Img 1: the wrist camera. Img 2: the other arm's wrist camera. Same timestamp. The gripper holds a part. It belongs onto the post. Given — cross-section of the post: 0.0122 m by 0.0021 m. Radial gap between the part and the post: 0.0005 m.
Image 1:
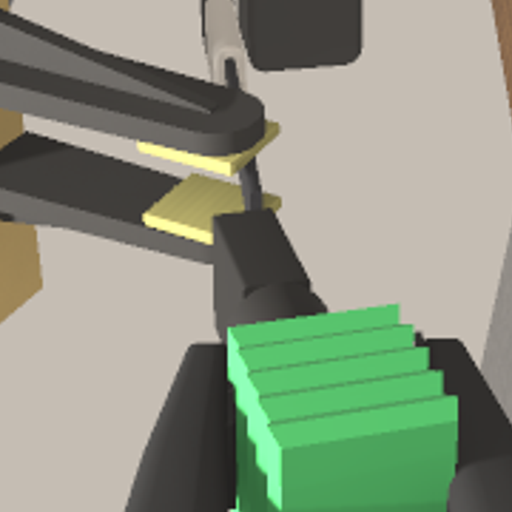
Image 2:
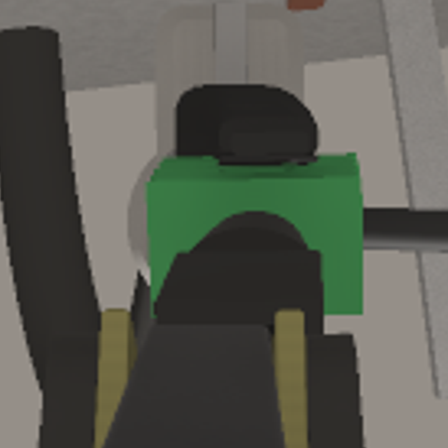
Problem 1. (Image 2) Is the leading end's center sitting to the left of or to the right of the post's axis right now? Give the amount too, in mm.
Right, 3 mm
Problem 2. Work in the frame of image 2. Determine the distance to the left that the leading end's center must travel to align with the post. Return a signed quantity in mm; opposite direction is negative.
3
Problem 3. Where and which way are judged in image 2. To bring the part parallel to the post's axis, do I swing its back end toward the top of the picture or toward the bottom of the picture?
Down
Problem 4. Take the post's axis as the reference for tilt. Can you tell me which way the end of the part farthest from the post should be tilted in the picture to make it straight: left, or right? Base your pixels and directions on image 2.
Left
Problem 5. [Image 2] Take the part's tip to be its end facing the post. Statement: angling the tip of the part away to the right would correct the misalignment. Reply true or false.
true
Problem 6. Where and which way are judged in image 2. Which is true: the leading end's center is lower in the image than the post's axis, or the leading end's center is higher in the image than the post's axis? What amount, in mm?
Lower, 4 mm
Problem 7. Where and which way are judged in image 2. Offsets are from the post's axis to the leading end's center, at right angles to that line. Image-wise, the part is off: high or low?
Low
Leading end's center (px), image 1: (243, 267)
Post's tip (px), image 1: (257, 222)
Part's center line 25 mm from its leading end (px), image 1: (285, 361)
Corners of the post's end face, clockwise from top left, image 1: (250, 191), (263, 190), (264, 253), (252, 254)
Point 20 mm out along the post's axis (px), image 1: (271, 295)
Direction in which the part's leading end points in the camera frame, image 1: [-0.24, -0.40, 0.89]
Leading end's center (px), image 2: (239, 337)
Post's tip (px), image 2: (207, 334)
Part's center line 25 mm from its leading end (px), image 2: (250, 276)
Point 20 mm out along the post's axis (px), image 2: (211, 299)
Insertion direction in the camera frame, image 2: [0.00, -0.04, -1.00]
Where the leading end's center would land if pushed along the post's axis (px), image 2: (240, 371)
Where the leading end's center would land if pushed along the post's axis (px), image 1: (233, 207)
